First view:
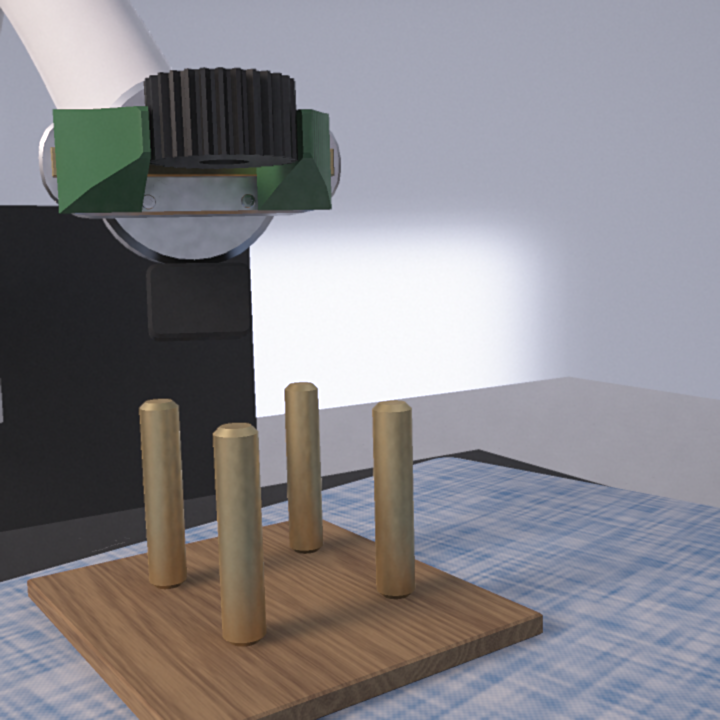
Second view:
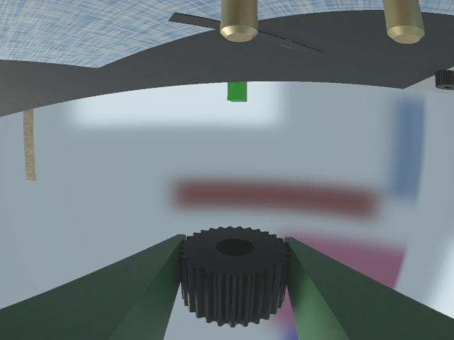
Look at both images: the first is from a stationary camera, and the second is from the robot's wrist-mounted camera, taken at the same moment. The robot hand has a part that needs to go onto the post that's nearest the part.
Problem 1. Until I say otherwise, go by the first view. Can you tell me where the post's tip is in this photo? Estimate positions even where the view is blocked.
(235, 425)

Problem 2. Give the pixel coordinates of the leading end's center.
(223, 162)

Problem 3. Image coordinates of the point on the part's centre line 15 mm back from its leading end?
(221, 104)

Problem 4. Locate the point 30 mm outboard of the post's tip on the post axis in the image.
(230, 317)

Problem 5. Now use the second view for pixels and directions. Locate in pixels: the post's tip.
(239, 37)

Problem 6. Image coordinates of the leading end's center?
(234, 246)

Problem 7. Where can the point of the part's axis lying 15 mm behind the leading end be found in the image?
(233, 281)

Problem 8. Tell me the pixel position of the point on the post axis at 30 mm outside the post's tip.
(237, 126)

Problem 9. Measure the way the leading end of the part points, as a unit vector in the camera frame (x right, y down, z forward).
[0.02, -0.99, -0.16]

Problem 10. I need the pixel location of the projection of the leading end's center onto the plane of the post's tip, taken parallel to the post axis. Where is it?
(238, 37)

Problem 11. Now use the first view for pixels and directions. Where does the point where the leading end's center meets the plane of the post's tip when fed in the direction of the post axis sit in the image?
(235, 425)

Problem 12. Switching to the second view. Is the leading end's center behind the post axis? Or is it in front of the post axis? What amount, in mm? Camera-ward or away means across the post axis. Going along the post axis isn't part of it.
0.1 mm in front
